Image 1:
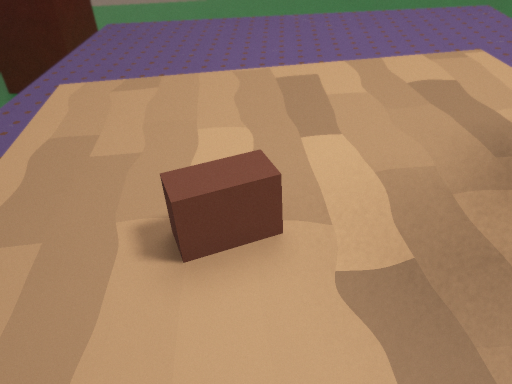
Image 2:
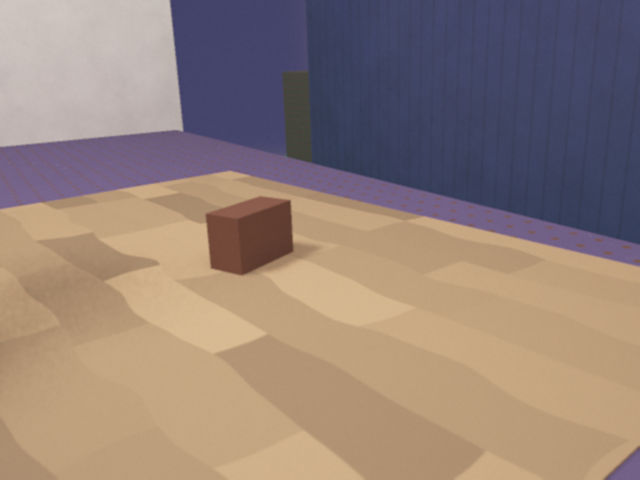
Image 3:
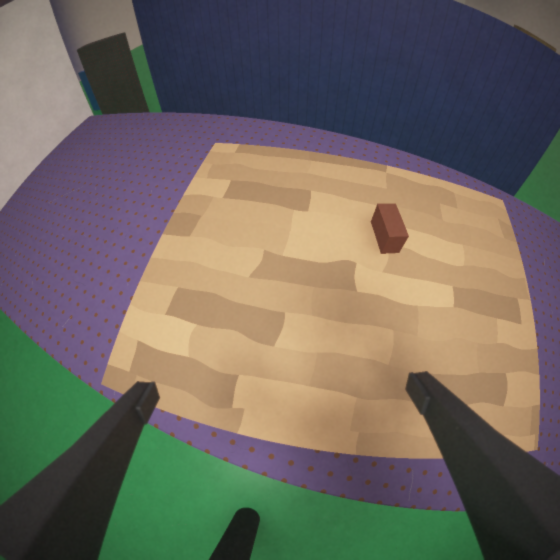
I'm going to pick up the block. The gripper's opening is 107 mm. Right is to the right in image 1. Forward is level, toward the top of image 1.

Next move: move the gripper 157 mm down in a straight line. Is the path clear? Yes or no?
No
